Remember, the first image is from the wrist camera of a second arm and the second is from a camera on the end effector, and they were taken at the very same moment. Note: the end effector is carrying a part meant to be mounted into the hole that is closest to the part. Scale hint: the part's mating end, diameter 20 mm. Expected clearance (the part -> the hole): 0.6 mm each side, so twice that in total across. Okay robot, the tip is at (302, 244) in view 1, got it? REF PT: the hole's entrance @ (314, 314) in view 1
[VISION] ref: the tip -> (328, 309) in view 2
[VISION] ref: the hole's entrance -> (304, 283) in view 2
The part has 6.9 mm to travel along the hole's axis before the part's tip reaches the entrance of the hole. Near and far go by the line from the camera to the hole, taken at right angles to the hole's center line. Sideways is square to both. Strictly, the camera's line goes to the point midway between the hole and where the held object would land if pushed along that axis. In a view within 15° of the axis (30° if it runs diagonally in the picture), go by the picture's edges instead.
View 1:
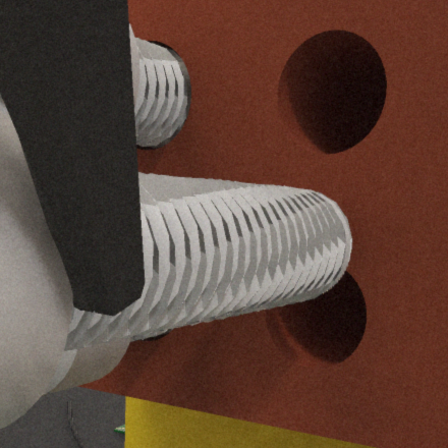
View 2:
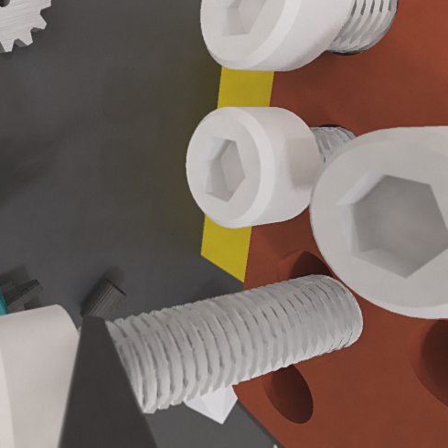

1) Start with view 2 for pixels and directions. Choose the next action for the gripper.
Shift the part 0.008 m toward the top of the picture and 0.010 m away from the viewer. Then slide it straight in.
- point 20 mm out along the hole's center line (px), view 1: (266, 326)
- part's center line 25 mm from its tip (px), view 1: (233, 249)
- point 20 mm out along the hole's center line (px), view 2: (256, 294)
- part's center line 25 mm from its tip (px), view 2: (261, 327)
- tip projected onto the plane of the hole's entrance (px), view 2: (345, 304)
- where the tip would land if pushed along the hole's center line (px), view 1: (317, 243)
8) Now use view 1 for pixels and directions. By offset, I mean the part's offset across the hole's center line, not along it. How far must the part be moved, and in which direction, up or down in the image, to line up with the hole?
13 mm down
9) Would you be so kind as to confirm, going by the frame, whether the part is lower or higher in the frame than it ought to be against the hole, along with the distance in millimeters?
Higher, 13 mm
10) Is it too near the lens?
Yes
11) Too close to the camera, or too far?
Too close.
